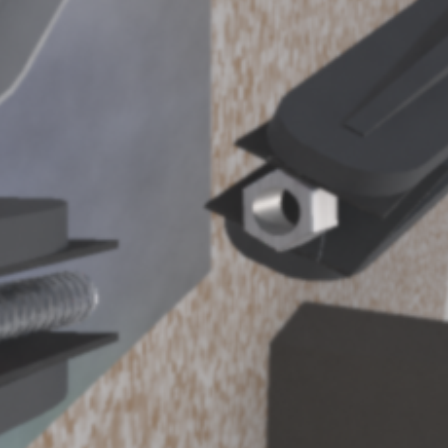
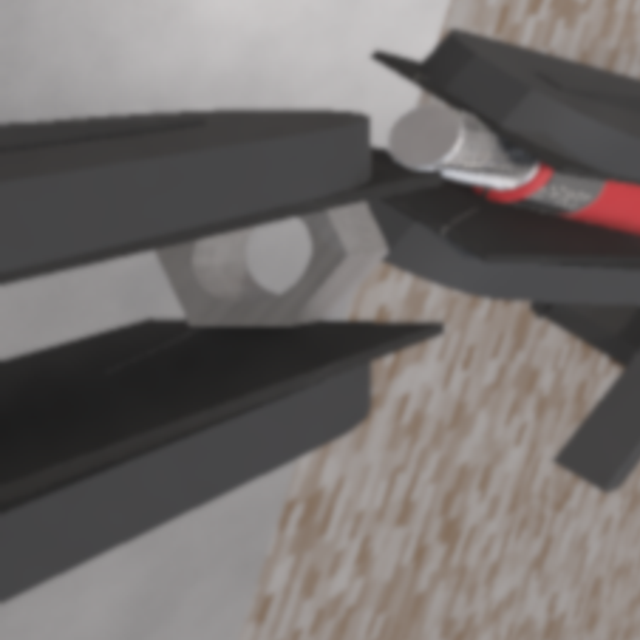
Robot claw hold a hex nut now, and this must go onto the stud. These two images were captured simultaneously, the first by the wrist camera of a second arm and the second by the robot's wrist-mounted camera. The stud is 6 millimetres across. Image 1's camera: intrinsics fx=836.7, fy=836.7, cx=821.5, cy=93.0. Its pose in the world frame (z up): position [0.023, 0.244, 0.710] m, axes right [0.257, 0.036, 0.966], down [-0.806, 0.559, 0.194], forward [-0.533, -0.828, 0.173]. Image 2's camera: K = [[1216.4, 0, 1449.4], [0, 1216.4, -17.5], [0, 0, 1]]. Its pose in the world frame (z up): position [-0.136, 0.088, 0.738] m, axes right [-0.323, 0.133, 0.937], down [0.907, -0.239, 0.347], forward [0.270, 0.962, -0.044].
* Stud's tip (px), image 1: (71, 297)
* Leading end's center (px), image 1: (276, 211)
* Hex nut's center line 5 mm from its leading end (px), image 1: (302, 204)
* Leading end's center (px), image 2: (301, 248)
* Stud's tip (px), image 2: (425, 135)
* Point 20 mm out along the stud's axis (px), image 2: (279, 91)
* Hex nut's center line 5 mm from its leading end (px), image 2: (253, 253)
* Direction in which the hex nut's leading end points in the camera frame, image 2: [-0.24, 0.14, 0.96]
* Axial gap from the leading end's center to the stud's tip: 19.9 mm
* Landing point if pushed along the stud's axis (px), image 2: (446, 266)
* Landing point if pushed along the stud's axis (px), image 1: (162, 226)
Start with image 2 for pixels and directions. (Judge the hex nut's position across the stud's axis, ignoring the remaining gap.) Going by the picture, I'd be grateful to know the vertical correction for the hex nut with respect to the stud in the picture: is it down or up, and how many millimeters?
Up, 10.4 mm
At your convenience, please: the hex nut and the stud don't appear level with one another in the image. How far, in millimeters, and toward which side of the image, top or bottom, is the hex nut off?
Toward the bottom, 10.4 mm
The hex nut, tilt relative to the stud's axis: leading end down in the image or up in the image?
Up
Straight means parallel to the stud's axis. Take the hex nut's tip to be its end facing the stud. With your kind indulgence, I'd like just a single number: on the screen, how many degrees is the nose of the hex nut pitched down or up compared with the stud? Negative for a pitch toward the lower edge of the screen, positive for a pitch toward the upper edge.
+8°
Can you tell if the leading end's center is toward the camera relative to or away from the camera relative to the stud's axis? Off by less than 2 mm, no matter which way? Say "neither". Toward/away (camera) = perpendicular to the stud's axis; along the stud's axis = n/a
Toward
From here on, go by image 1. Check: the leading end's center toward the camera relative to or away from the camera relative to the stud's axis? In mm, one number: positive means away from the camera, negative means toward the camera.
-10.6
